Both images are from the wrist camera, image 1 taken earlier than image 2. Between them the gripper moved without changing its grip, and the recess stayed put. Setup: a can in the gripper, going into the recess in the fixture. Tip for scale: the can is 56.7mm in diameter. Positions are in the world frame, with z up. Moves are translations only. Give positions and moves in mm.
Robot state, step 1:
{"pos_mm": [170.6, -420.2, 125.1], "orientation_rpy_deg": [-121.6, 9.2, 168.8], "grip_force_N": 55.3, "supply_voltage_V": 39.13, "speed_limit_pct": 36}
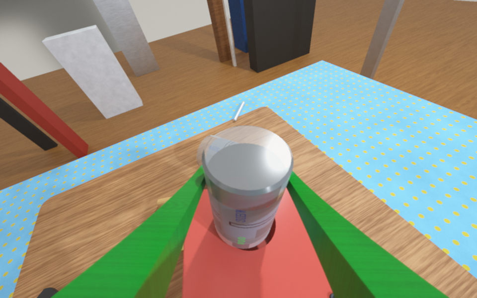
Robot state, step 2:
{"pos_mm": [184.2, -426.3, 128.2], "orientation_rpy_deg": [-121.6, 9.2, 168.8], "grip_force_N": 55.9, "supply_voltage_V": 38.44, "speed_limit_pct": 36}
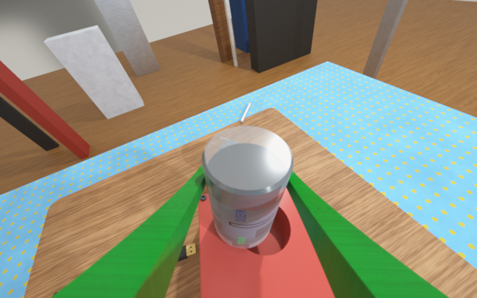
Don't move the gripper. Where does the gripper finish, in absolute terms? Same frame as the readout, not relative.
[184.2, -426.3, 128.2]
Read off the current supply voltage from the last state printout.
38.44 V
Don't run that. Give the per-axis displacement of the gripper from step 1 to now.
[13.6, -6.1, 3.1]
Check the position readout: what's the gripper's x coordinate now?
184.2
